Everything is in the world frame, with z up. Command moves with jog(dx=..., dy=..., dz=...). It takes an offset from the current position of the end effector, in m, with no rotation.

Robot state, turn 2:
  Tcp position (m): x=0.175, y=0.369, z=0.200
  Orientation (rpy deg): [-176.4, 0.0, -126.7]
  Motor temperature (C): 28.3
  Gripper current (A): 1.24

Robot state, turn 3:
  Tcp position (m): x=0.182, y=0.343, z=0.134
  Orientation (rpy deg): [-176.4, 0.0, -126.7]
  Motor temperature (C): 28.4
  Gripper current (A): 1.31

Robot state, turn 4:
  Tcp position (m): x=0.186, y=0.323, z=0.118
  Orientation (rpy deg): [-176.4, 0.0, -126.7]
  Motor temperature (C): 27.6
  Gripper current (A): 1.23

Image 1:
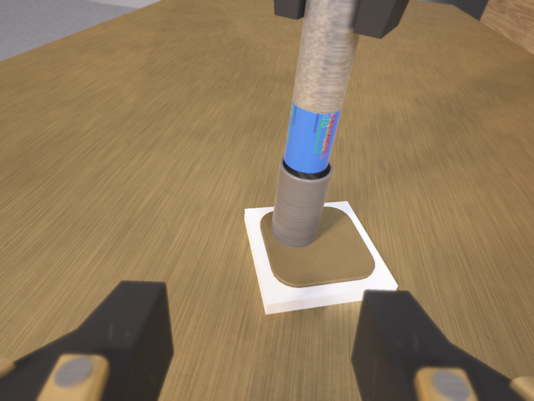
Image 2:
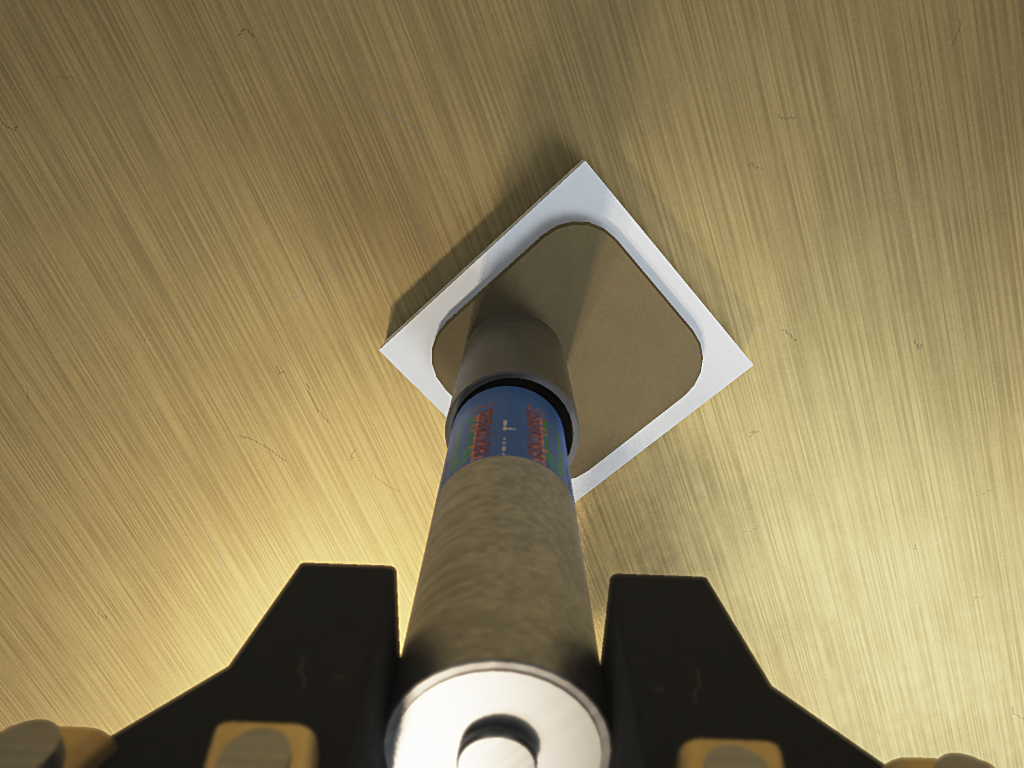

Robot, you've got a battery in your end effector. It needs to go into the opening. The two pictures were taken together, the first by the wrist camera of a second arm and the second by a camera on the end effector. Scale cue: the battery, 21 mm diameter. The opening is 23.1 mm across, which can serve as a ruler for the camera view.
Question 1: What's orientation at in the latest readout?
[-176.4, 0.0, -126.7]

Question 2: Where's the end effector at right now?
x=0.186, y=0.323, z=0.118

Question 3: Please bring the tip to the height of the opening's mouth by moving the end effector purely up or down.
jog(dx=0.000, dy=0.000, dz=-0.002)

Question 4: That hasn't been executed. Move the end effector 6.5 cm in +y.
jog(dx=0.000, dy=0.065, dz=0.000)
